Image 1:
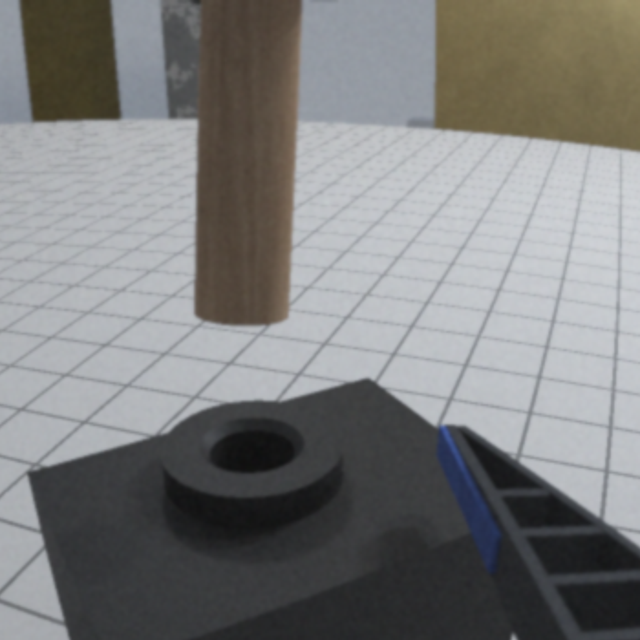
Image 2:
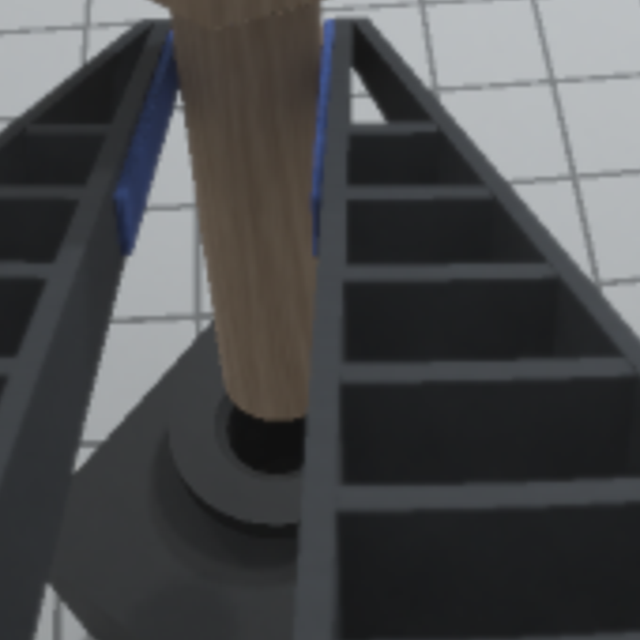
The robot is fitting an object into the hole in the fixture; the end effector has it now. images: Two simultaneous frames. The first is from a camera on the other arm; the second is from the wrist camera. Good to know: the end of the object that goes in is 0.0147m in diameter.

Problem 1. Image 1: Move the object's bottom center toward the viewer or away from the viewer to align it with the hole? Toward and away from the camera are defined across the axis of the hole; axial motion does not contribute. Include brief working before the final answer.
Image 1: bottom at (241, 314), hole at (251, 443)
Image 2: bottom at (280, 373), hole at (276, 423)
Let g be the gap along the axis, d the offset away from image 1's camera, and s the offset to the right in image 1
s ≈ -0.4 mm
In image 1 it looks 20.1 mm out along the axis: 0.85 g + 0.52 d = 20.1
In image 2 it looks 6.3 mm out along the axis: 0.42 g + 0.85 d + 0.31 s = 6.3
Solving: g = 27.3 mm, d = -5.9 mm
Final answer: Away

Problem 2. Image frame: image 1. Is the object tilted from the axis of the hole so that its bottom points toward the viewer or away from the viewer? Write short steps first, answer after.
If it were straight, the object would be seen about 68° from end-on
It's seen about 76° from end-on
Its rear end leans 76 - 68 = 8° away from the viewer, so its bottom points toward the viewer
Final answer: Toward

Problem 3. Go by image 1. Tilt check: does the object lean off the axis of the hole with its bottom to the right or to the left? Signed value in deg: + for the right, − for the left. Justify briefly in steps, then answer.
Bottom at (241, 314)
30 mm back along its center line: (247, 118)
If it were straight, that would be at (230, 121)
The difference has a component of 17.5 px to the right
At about 6.95 px/mm, that's 17.5 / 6.95 = 2.5 mm
Its rear end leans asin(2.5 / 30) = 5° that way, so its bottom points to the left
Final answer: -5

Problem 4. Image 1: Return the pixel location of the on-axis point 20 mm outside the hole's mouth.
(245, 340)

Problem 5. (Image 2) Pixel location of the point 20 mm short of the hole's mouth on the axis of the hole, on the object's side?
(265, 363)

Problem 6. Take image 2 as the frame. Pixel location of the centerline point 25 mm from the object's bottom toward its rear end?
(267, 245)

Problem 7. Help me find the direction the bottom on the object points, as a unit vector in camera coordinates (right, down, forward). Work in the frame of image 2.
[0.00, 0.78, 0.63]

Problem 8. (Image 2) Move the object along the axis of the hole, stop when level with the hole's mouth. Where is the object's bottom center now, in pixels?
(292, 455)

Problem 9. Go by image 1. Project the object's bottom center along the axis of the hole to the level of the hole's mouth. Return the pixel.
(250, 461)

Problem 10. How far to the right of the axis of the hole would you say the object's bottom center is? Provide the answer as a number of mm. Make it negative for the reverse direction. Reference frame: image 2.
1.7

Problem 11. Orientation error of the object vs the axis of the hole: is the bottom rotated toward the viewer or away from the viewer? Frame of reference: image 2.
Toward

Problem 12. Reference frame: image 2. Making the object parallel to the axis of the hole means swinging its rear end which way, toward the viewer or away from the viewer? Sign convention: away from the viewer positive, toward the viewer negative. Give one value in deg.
-9
